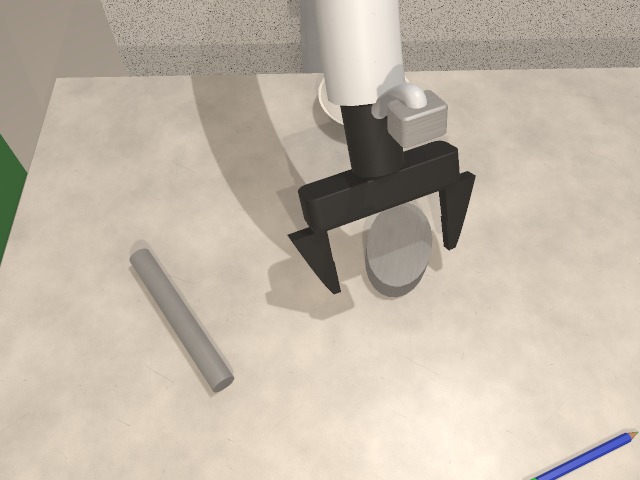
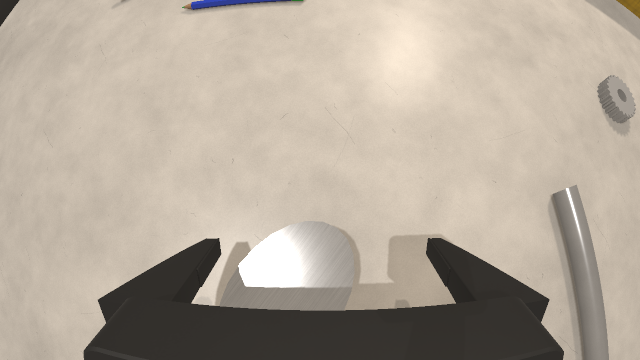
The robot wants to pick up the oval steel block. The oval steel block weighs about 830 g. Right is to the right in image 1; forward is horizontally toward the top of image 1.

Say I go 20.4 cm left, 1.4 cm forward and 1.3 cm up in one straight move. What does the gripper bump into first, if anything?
Nothing
